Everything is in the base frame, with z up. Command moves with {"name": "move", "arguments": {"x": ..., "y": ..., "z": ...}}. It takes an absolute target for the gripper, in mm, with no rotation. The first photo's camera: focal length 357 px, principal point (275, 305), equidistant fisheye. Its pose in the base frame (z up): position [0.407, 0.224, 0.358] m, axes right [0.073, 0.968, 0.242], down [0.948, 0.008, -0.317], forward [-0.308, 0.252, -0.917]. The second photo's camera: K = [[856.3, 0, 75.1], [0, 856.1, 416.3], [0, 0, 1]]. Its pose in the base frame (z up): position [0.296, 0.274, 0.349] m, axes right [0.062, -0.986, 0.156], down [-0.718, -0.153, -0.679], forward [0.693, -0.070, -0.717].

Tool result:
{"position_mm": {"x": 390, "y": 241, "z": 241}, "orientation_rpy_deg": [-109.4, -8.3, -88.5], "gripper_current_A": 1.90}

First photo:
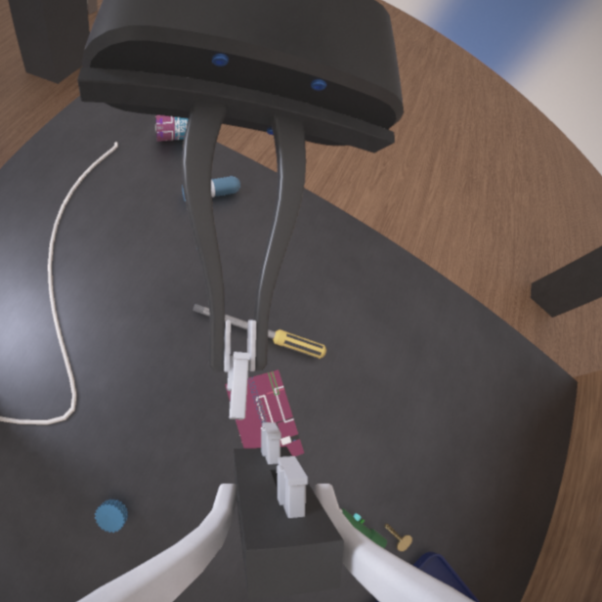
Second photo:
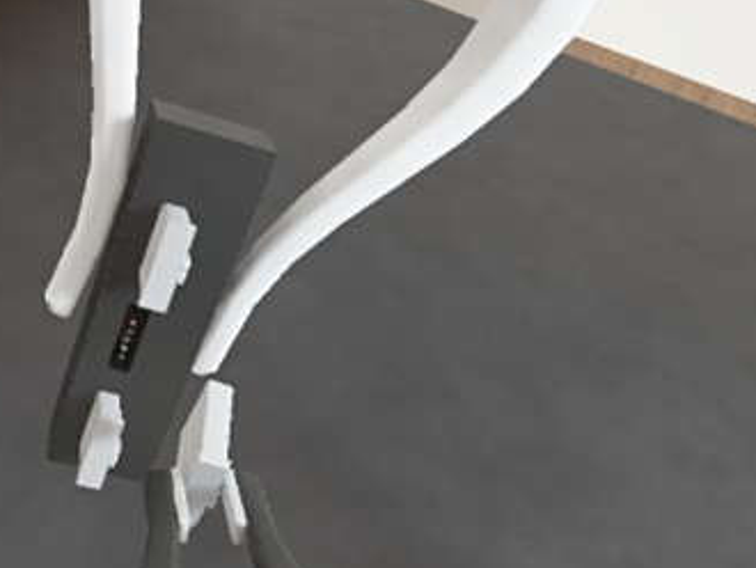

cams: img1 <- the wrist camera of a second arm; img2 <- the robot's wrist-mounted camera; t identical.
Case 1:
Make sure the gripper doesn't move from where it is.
{"name": "move", "arguments": {"x": 390, "y": 241, "z": 241}}
